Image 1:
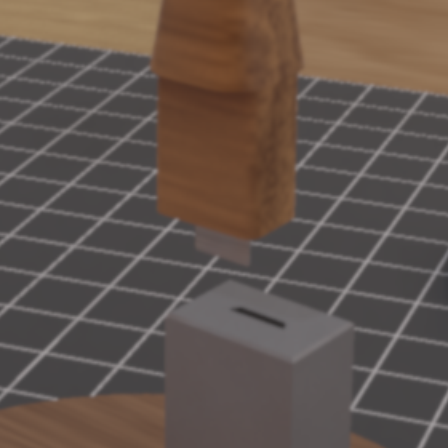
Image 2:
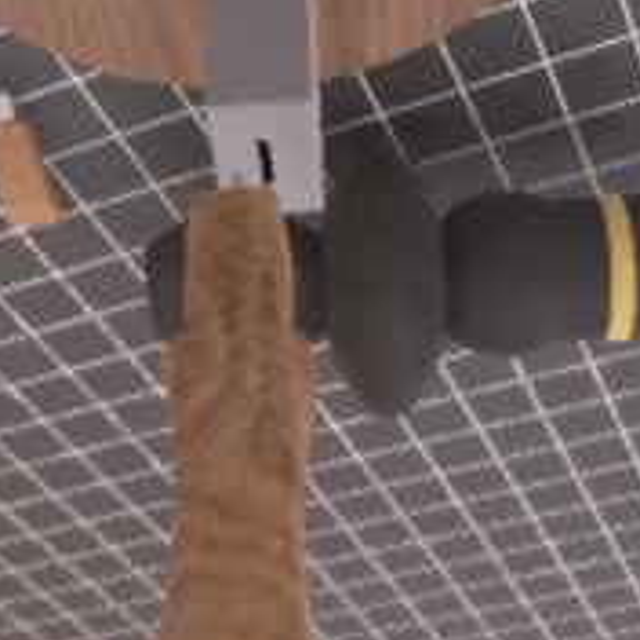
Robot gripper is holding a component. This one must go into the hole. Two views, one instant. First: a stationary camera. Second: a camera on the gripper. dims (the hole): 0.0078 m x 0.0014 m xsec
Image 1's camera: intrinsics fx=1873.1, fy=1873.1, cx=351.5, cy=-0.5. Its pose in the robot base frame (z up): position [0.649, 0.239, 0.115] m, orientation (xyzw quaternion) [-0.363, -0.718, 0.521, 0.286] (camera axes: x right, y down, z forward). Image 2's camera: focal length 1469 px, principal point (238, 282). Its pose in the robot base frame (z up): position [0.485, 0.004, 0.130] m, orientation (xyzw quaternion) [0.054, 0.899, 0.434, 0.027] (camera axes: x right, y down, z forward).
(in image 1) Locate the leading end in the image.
(225, 256)
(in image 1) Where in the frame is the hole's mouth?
(259, 317)
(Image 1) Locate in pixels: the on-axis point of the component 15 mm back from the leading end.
(226, 131)
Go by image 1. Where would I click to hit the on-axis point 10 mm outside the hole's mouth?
(261, 235)
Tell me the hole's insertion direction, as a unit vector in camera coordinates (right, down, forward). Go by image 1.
[-0.03, 0.96, 0.29]
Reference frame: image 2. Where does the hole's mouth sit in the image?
(266, 162)
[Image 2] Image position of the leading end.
(241, 194)
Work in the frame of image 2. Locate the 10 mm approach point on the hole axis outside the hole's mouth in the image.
(266, 231)
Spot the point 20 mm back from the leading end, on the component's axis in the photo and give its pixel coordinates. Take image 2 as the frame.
(240, 348)
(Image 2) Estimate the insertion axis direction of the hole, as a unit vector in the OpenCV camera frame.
[0.00, -0.78, 0.62]
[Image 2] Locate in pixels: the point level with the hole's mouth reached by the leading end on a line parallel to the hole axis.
(241, 144)
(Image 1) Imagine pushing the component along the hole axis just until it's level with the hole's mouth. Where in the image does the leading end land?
(224, 316)
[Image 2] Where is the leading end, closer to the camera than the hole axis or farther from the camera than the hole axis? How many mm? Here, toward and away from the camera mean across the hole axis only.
3 mm closer
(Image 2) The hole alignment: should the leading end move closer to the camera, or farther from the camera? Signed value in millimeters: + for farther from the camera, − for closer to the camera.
+3
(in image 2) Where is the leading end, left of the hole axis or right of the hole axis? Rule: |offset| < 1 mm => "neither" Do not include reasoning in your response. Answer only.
left
